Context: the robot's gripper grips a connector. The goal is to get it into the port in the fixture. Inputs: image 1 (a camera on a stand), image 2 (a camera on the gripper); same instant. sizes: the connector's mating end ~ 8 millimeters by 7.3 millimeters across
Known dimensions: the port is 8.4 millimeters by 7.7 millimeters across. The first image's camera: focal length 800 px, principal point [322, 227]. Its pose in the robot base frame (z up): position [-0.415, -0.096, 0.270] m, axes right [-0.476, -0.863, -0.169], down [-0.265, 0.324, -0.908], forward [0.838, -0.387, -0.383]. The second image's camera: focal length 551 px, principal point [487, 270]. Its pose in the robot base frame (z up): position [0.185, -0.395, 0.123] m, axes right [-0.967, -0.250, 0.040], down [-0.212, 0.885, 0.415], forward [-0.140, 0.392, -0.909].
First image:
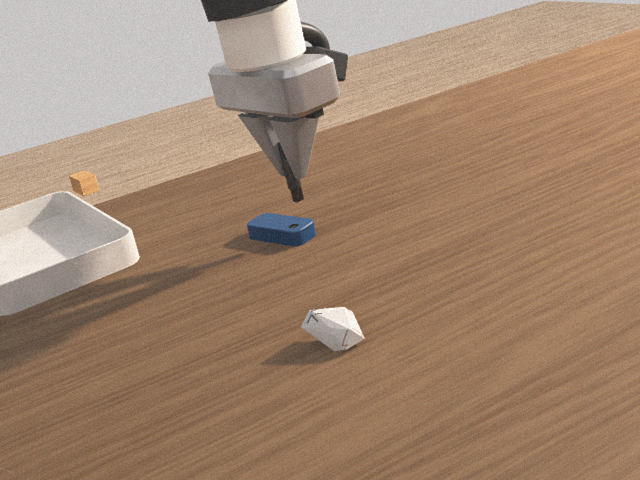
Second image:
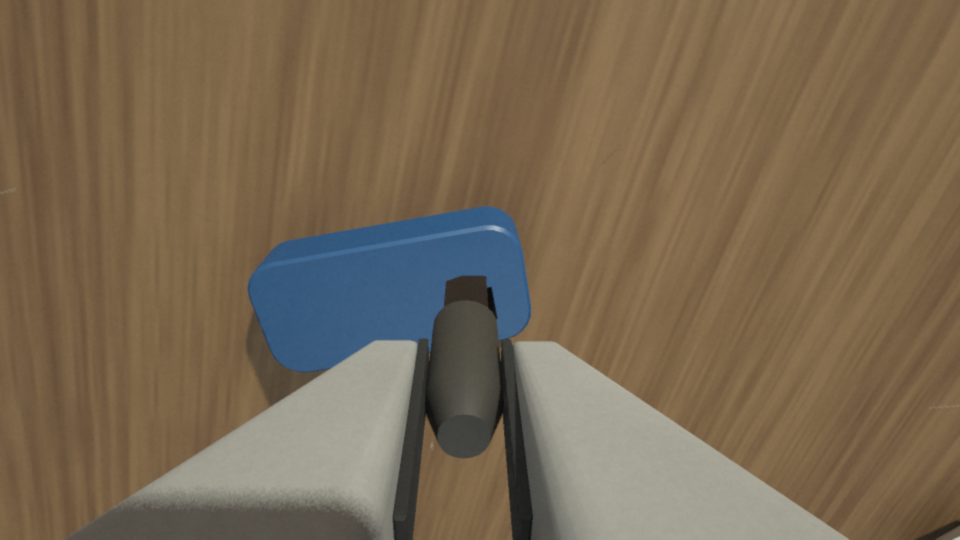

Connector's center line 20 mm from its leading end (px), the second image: [465, 357]
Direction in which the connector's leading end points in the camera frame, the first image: [0.20, 0.90, 0.39]
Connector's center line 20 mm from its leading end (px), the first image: [292, 178]
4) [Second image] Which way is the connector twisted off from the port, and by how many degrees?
Clockwise, 11°
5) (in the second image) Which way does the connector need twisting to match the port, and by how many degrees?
Counterclockwise, 11°
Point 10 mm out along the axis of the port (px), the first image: [291, 215]
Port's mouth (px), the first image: [293, 226]
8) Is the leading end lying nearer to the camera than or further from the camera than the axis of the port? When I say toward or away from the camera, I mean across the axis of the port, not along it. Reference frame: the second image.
Nearer
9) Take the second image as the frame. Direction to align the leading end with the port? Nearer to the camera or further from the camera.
Further
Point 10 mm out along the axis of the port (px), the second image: [479, 328]
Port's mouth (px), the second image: [477, 305]
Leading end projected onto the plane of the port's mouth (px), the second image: [465, 255]
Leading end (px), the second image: [465, 294]
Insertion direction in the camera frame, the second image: [-0.04, -0.41, 0.91]
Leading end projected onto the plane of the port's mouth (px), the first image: [301, 220]
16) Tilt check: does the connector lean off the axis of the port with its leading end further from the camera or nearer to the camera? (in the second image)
Nearer
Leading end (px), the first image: [297, 200]
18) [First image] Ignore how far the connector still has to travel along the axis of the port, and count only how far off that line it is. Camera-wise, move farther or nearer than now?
Nearer
